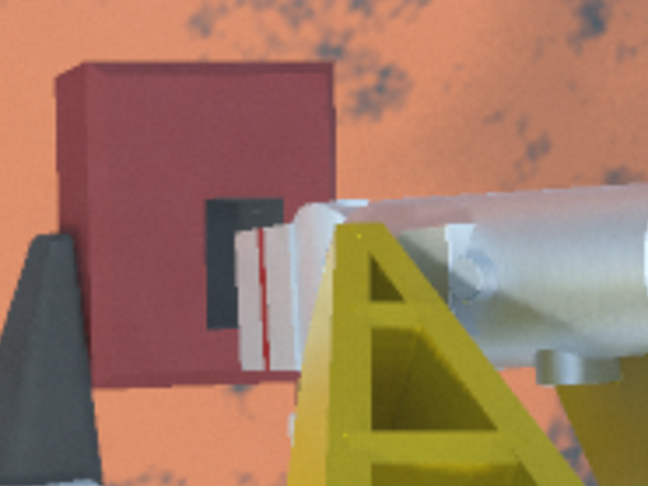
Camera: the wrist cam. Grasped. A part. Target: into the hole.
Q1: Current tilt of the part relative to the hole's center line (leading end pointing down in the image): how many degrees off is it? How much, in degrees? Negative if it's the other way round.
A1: 3
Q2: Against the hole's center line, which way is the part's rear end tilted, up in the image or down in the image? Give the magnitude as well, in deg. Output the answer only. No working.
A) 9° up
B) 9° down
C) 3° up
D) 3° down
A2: C
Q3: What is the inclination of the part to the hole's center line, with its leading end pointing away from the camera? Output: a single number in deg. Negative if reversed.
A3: -10
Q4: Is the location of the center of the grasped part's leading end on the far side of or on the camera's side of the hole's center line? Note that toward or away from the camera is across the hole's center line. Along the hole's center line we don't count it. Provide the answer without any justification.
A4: Camera's side
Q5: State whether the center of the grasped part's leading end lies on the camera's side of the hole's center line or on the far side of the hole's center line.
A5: Camera's side
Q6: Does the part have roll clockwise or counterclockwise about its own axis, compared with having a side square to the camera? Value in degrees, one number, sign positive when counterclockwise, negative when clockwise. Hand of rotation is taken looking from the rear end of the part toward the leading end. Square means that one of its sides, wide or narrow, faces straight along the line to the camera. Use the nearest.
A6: -3
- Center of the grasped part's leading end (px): (270, 301)
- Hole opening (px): (245, 263)
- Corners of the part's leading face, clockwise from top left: (234, 236), (300, 235), (306, 364), (241, 367)
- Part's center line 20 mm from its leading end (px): (391, 290)
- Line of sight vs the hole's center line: 24°
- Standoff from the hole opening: 29.8 mm
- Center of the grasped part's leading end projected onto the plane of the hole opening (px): (171, 299)
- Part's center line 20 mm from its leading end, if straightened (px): (360, 302)
